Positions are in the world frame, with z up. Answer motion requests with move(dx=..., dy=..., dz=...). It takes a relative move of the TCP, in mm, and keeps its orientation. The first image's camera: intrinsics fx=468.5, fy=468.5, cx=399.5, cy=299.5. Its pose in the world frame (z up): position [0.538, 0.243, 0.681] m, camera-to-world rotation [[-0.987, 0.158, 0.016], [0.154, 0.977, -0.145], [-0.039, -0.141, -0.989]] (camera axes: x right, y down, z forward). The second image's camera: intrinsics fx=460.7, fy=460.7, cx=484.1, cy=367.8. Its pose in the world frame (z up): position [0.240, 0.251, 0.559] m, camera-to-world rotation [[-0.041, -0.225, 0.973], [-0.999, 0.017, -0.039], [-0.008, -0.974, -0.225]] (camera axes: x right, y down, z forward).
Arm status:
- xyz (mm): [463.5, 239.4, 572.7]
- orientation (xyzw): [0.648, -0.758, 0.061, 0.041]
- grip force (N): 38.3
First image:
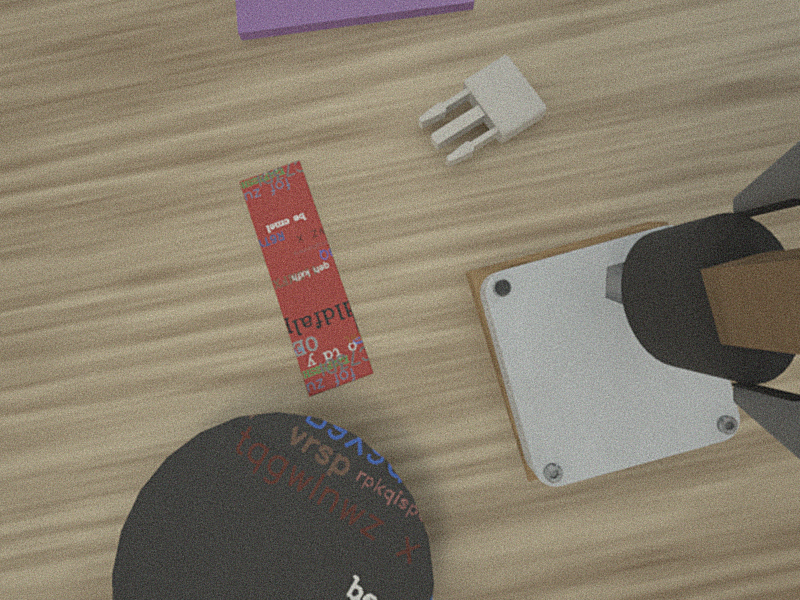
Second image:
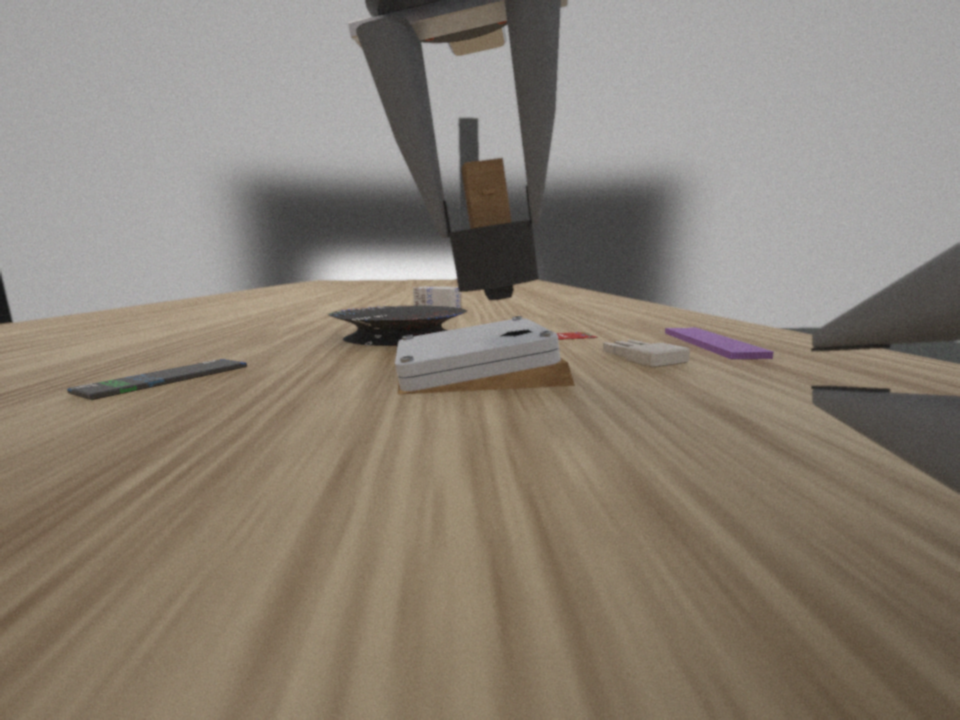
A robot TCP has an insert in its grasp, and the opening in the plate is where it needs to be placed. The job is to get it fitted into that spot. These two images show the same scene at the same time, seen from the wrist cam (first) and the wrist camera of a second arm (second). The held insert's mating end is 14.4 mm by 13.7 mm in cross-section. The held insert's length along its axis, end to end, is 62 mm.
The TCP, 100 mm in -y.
move(dx=0.0, dy=-100.0, dz=0.0)
